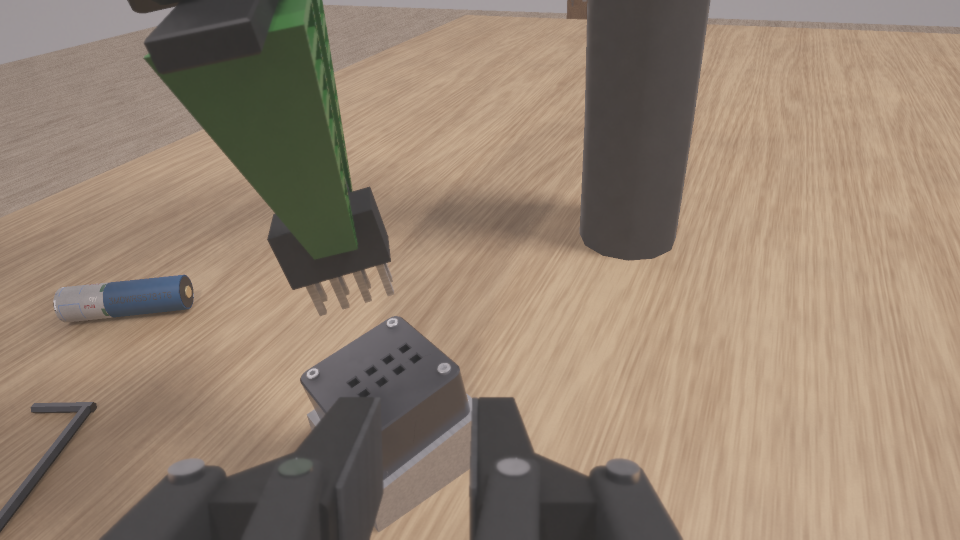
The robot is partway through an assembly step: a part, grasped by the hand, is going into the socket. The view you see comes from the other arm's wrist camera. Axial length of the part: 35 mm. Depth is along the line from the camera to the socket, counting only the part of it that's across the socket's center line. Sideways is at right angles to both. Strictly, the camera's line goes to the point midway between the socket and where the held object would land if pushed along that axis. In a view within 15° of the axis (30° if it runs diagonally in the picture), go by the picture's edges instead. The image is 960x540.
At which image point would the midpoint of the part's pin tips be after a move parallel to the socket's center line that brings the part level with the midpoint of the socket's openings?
[385, 369]
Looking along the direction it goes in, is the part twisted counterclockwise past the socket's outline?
No.
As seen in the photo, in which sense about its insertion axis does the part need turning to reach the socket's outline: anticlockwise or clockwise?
anticlockwise
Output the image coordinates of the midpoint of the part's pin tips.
[357, 296]
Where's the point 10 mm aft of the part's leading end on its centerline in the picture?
[347, 274]
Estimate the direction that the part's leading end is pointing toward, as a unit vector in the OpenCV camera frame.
[0.21, 0.80, 0.56]
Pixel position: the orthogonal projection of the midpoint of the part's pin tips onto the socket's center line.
[356, 296]
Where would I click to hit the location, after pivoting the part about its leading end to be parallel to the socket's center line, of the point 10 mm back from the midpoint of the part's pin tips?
[348, 274]
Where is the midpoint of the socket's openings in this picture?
[384, 369]
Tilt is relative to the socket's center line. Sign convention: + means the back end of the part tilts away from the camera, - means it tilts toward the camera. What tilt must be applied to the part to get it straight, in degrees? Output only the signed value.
-5
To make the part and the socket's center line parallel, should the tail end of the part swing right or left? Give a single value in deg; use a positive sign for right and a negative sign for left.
+2
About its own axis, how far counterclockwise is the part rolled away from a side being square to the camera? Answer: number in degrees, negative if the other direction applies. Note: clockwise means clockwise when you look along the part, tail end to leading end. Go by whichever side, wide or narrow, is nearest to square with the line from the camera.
-12
